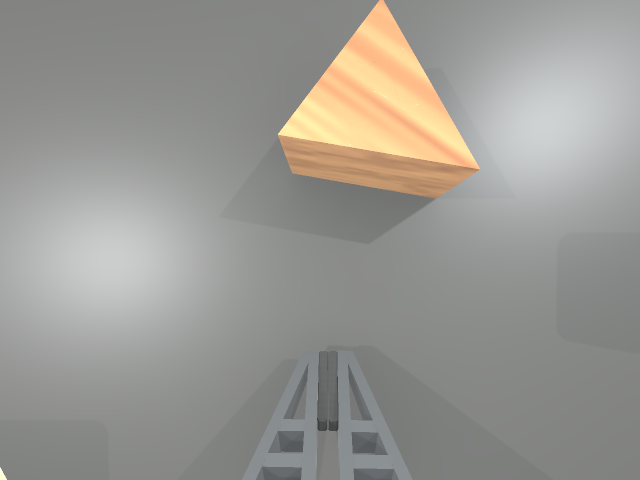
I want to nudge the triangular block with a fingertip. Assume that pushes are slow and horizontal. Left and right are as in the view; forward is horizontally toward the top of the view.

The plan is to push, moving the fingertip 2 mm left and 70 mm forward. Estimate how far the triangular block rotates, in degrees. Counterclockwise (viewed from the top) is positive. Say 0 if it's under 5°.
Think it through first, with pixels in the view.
The push goes from (328, 356) to (319, 113).
In the view, it goes mostly up.
The center of mass is at (370, 127). Projected to the push's height, it's at (367, 138).
The push's line passes left of the center of mass.
Pushing up, left of the center of mass, turns it clockwise.
Answer: -44

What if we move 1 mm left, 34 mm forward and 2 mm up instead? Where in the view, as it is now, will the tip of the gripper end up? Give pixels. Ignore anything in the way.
(323, 234)

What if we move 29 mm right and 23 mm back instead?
(433, 443)
